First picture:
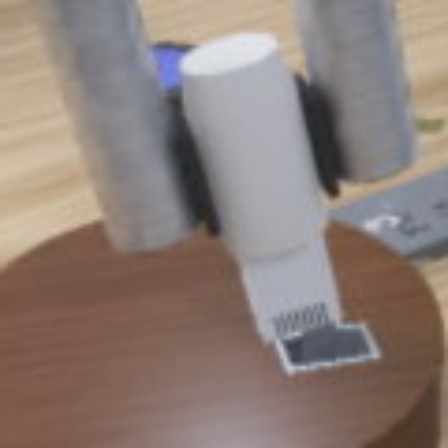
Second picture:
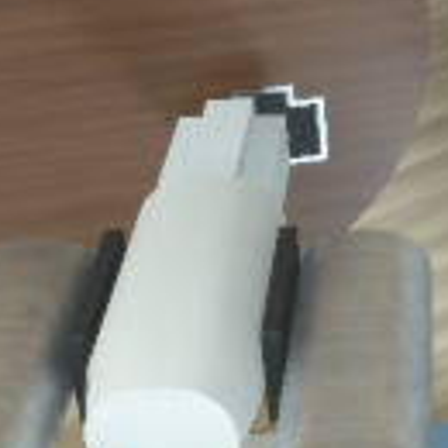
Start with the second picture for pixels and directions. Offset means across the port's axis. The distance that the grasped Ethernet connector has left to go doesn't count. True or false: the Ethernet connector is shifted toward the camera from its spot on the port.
True
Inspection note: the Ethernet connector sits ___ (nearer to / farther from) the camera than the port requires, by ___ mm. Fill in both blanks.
Nearer to, 2.6 mm
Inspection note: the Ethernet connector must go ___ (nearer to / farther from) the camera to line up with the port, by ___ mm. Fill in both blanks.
Farther from, 2.6 mm
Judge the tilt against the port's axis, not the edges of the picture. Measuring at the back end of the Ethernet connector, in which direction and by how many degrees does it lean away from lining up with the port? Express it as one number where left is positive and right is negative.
+10.5°
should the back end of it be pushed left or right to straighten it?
right
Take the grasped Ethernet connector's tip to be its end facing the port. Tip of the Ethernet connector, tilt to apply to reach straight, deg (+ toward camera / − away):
2.6°
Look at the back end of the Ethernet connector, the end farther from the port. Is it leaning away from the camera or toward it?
Toward it
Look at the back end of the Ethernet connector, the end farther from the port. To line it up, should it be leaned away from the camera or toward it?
Away
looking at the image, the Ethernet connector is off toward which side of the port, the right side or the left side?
the left side
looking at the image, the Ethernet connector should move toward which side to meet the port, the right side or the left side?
the right side
